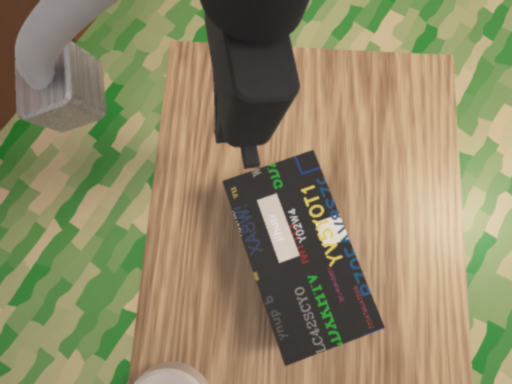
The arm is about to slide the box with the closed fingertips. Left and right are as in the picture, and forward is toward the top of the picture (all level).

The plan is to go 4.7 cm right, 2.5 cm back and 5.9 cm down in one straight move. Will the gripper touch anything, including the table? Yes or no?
Yes
